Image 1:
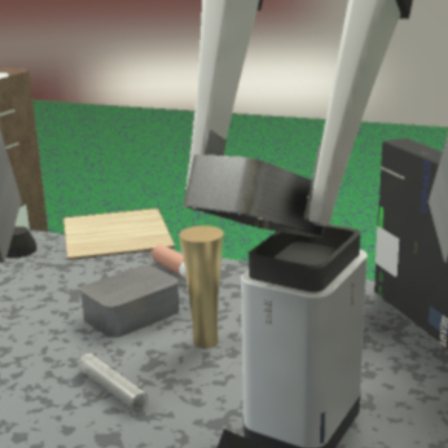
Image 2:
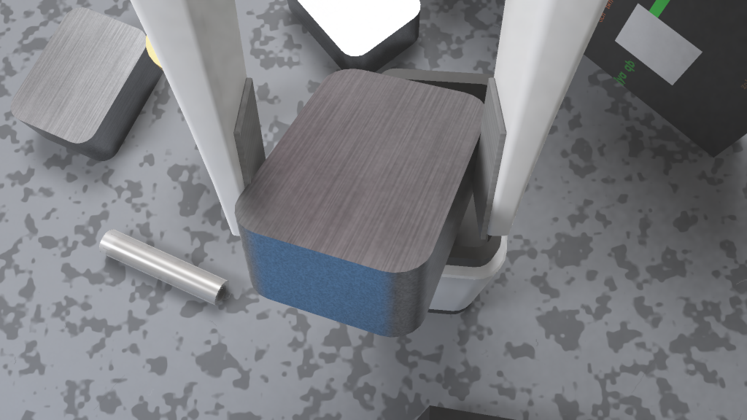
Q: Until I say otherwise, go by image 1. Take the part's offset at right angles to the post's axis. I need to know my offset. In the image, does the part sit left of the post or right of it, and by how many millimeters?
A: Left of it, 20.8 mm
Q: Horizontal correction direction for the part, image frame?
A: right
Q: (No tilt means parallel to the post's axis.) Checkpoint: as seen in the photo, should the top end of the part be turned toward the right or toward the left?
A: left
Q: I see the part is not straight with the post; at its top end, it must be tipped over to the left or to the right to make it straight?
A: It must be tipped to the left.
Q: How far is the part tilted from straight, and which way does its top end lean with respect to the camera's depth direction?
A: 25 degrees, top end away from the camera
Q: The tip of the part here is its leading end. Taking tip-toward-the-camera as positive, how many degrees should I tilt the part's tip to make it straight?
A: -25 degrees
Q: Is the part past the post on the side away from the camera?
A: No
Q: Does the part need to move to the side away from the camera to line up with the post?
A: Yes
